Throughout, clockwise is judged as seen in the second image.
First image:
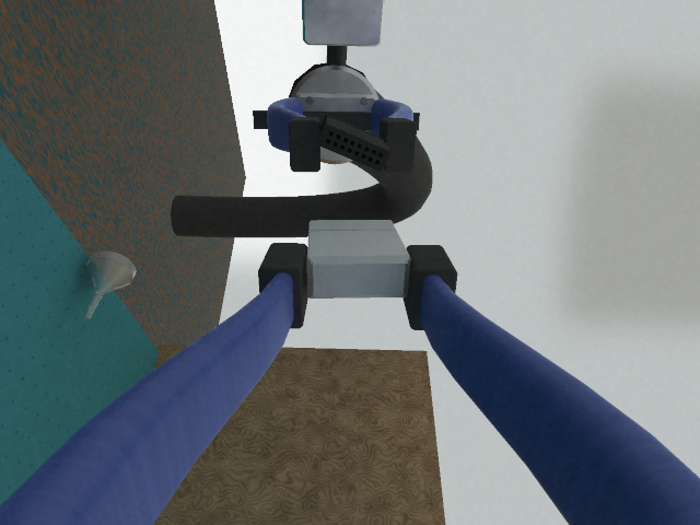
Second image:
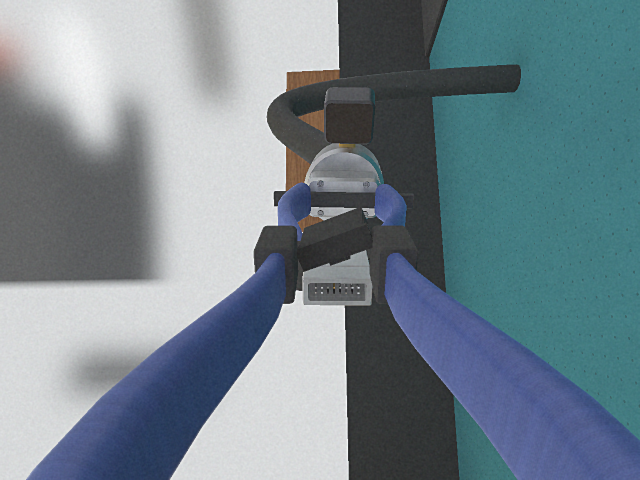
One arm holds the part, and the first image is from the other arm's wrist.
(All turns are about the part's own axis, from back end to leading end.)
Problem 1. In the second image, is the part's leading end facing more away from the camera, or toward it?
away
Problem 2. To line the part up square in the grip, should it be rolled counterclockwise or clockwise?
clockwise
